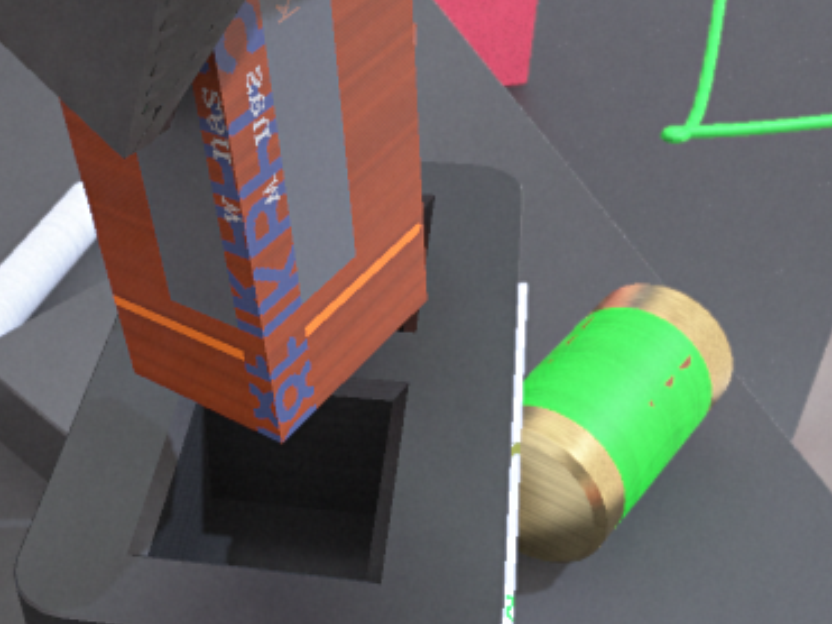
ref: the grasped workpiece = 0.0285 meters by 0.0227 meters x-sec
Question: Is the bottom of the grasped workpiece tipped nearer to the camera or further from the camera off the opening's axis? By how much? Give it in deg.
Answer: 1 deg further
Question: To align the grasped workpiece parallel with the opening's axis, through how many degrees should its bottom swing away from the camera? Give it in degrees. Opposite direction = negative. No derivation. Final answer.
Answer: -1
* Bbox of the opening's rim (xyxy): [145, 372, 393, 570]
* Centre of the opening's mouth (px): (276, 463)
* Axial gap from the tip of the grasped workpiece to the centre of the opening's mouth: 21.1 mm
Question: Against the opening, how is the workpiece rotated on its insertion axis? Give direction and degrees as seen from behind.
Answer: Clockwise 29°
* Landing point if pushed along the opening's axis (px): (285, 465)
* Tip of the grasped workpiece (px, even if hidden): (282, 341)
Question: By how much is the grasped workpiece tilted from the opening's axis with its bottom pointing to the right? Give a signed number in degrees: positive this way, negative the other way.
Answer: 6
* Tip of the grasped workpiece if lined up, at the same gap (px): (272, 339)
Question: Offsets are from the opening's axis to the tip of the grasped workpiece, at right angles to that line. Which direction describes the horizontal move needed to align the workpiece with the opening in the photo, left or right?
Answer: Left
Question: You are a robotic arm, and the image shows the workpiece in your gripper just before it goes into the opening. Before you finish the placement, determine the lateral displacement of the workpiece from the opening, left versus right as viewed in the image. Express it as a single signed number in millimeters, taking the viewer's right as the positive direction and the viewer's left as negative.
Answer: +1.1 mm
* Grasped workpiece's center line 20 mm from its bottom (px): (260, 202)
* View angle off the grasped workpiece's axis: 50 deg
